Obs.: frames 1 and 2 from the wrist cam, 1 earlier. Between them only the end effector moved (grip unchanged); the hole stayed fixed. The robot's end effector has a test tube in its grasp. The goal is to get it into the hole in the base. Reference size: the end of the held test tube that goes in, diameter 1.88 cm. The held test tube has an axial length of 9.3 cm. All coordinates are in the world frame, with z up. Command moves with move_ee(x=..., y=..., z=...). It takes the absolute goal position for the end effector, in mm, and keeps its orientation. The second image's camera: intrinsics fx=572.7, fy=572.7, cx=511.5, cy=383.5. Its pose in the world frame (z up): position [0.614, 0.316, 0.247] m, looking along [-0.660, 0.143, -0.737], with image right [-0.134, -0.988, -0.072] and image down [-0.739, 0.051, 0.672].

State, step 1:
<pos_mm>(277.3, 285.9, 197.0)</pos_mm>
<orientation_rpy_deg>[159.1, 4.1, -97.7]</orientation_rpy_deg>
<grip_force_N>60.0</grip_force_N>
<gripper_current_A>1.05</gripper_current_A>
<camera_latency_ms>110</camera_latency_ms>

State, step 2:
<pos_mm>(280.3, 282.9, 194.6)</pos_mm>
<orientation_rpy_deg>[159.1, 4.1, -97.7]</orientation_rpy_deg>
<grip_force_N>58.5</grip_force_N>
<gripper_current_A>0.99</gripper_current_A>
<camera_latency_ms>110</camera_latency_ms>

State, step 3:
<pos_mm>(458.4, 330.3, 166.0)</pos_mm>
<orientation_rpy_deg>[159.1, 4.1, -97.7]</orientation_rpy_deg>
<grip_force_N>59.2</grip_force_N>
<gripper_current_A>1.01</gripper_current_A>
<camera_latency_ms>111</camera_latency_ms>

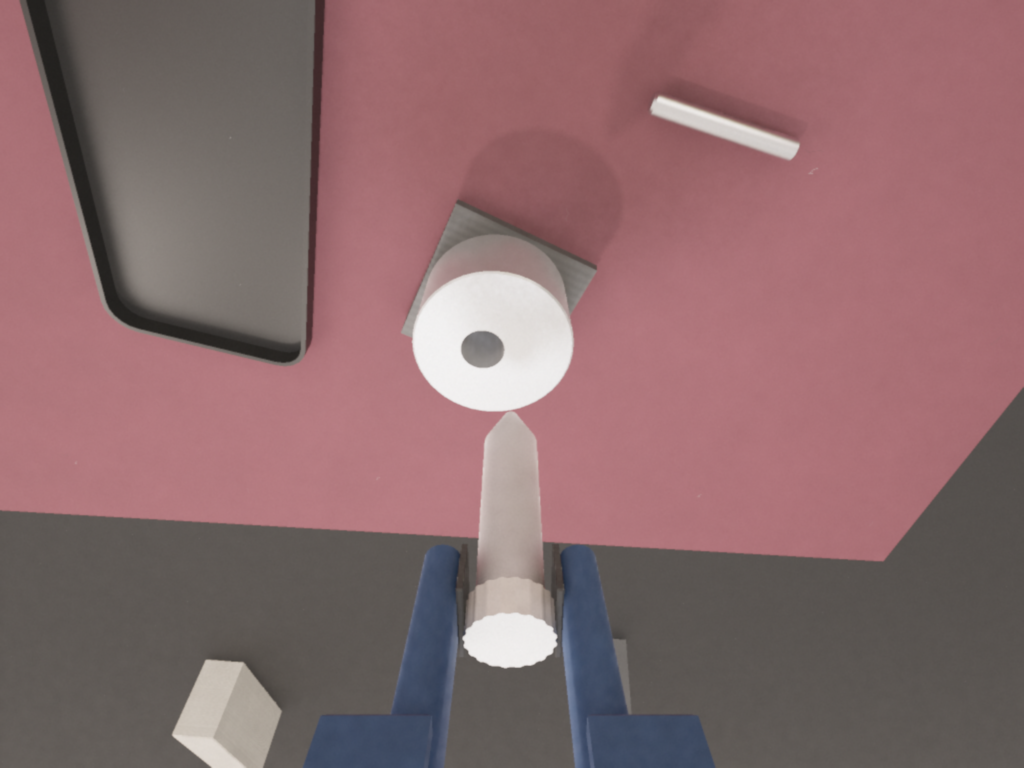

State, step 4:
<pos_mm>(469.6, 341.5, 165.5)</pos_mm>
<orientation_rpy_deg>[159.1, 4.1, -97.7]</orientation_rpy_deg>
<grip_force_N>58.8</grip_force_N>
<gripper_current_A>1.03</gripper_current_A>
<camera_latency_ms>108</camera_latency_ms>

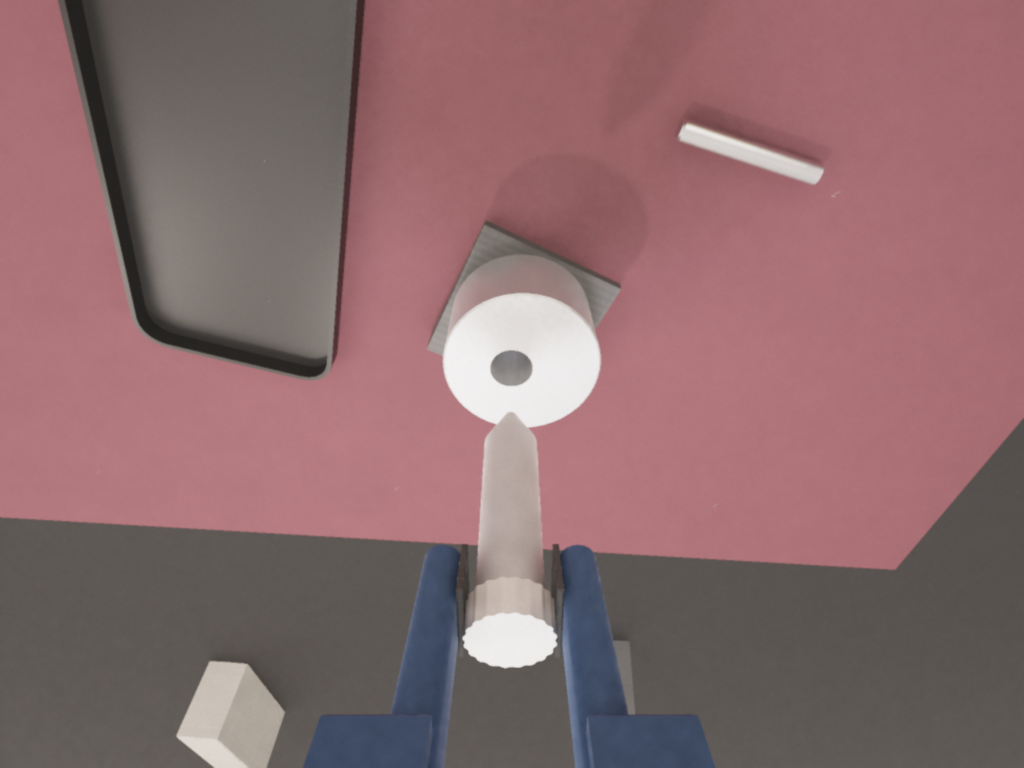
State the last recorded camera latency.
108 ms
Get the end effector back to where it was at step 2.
move_ee(x=280.3, y=282.9, z=194.6)
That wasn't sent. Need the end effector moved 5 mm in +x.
move_ee(x=474.6, y=341.5, z=165.5)
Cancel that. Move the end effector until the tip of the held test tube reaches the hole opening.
move_ee(x=461.8, y=345.1, z=127.9)
